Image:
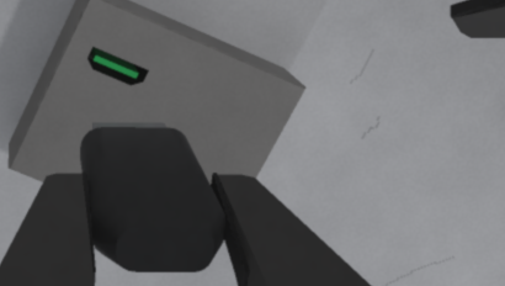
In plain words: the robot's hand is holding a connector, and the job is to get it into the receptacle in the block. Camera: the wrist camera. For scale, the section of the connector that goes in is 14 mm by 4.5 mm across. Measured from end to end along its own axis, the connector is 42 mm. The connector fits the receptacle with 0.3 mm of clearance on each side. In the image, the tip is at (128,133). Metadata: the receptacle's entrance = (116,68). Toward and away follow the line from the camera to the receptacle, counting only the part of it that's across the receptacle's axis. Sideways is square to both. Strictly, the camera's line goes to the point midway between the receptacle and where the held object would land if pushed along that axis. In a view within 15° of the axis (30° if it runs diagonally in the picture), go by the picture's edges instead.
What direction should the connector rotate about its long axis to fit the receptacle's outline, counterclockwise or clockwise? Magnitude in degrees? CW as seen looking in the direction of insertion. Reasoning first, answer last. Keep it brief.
Across its tip, its midline runs from (92,132) to (163,133)
Matched to the receptacle, that would run from (95,119) to (160,146)
So it's rolled about 24° counterclockwise
Final answer: Clockwise, 24°
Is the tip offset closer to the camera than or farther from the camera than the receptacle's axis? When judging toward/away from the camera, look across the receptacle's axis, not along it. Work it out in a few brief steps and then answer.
Tip at (128,133), receptacle at (116,68)
Gap along the axis ≈ 31.1 mm
Pushed straight in, it lands at (109,81)
Its miss has a component of 9.8 px farther from the camera
Scale that way ≈ 4.03 px/mm
Offset = 9.8 / 4.03 = 2.4 mm
Final answer: Farther
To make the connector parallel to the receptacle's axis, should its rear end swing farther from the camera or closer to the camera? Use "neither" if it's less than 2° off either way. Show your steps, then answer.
If it were straight, the connector would be seen about 24° from end-on
It's seen about 23° from end-on
Its rear end leans 24 - 23 = 1° closer to the camera, so its tip points farther from the camera
Final answer: neither
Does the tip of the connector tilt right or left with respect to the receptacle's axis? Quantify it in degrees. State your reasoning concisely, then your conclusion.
Tip at (128,133)
30 mm back along its center line: (151,207)
If it were straight, that would be at (155,208)
The difference has a component of 3.4 px left
At about 6.42 px/mm, that's 3.4 / 6.42 = 0.5 mm
Its rear end leans asin(0.5 / 30) = 1° that way, so its tip points right
Final answer: Right, 1°
